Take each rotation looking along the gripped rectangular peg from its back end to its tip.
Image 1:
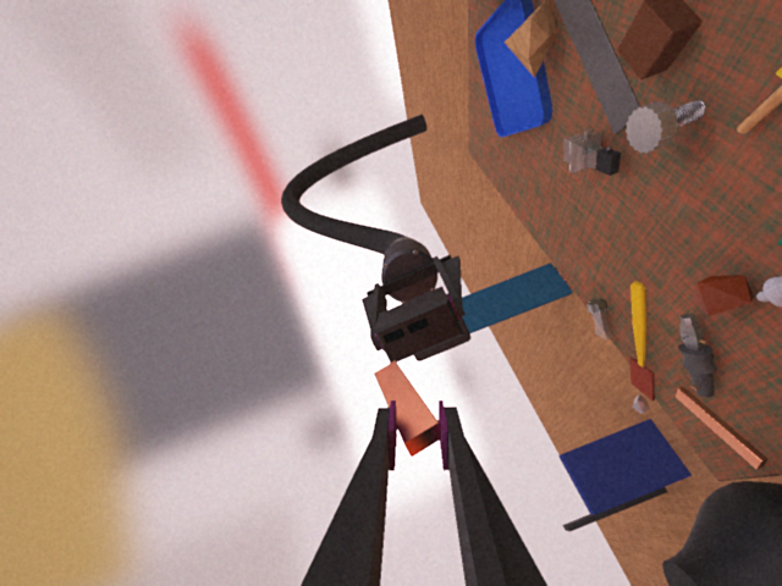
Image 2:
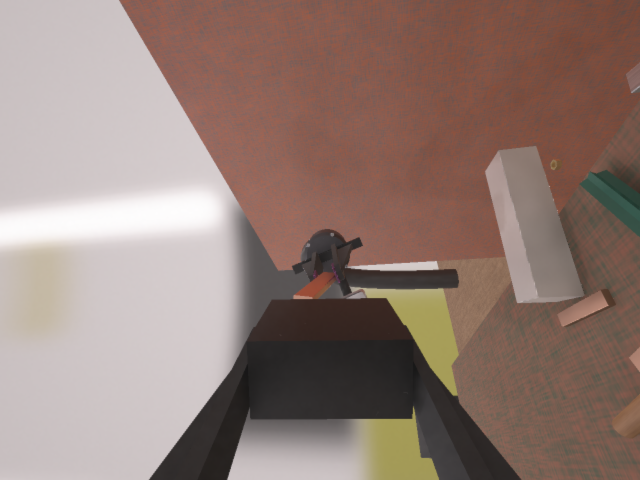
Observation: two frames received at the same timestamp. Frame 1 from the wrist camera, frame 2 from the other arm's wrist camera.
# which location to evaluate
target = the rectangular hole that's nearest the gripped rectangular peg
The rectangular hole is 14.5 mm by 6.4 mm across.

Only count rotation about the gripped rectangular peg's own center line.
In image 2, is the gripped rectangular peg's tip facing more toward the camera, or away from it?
Toward
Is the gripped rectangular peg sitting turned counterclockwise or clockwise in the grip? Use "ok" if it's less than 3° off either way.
Counterclockwise
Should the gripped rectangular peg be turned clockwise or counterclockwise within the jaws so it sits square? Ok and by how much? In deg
Clockwise, 25°
